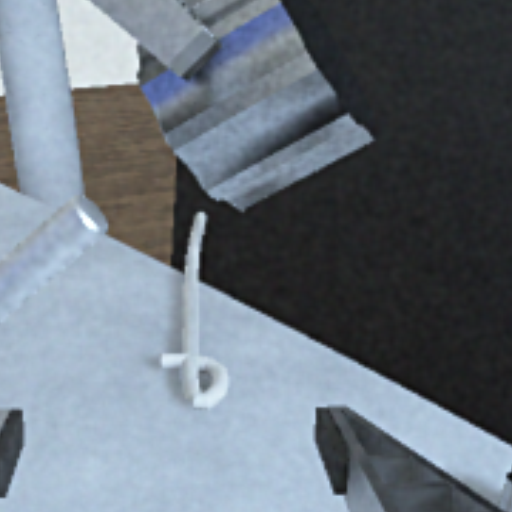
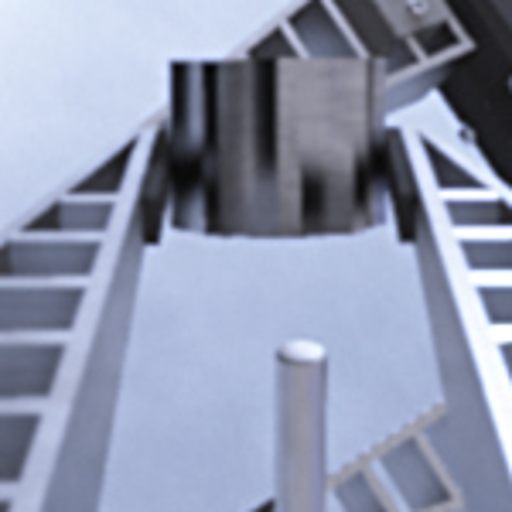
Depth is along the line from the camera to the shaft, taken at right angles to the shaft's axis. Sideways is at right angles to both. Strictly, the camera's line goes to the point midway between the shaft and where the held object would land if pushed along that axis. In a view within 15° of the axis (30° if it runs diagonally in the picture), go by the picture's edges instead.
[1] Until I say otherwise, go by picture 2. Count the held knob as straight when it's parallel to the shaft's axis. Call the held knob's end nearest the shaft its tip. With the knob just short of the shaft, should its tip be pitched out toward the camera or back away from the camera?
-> Back away from the camera

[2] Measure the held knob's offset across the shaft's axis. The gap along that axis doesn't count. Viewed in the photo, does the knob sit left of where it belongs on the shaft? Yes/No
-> Yes

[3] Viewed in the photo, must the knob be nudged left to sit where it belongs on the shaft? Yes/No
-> No

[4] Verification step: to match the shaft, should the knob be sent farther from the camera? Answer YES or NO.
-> YES
